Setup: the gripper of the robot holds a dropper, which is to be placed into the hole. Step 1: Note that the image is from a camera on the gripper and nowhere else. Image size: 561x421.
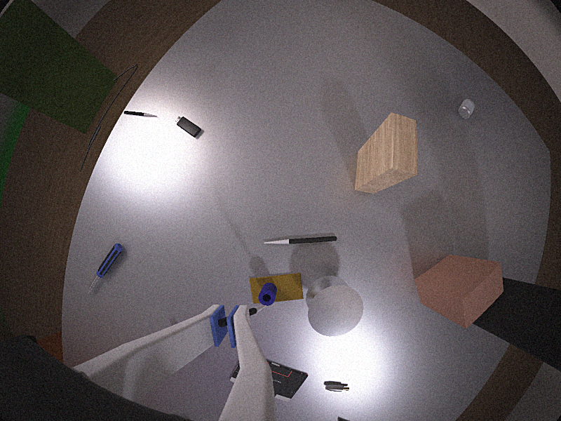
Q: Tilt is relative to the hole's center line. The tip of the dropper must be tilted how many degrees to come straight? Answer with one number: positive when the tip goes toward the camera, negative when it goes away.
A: +7°
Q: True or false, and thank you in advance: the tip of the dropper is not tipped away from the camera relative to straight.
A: False
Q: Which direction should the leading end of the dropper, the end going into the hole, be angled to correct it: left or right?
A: left
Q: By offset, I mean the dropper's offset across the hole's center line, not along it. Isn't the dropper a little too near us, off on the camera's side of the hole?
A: No
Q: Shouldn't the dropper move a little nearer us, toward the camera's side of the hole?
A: Yes
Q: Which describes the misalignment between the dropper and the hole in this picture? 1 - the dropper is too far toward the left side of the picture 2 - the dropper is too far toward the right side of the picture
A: 2
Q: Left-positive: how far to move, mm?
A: 1.7 mm
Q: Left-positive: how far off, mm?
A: -1.7 mm
